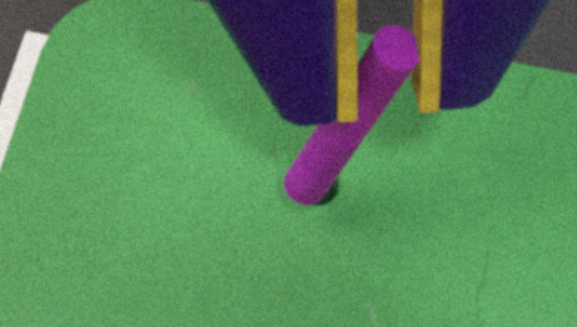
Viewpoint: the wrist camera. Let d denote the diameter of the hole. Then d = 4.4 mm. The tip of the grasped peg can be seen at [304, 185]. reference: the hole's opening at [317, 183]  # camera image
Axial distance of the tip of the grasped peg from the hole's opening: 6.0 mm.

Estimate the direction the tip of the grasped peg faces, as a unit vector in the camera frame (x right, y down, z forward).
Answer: [-0.38, 0.52, 0.77]

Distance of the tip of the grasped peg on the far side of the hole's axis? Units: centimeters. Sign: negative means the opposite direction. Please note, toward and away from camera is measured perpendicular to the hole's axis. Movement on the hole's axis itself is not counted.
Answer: -0.29

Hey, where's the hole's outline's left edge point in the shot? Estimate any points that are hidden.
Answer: [294, 182]

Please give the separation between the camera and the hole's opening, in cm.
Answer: 15.5 cm

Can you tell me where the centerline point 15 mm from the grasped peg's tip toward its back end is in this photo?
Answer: [354, 111]

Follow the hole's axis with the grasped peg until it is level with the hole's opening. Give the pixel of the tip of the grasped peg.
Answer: [303, 209]

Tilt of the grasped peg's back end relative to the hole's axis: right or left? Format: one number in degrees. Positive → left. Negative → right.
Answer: -14.8

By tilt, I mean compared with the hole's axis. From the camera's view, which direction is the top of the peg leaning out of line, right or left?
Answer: Right

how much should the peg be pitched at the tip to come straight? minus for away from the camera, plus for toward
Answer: -3.3°
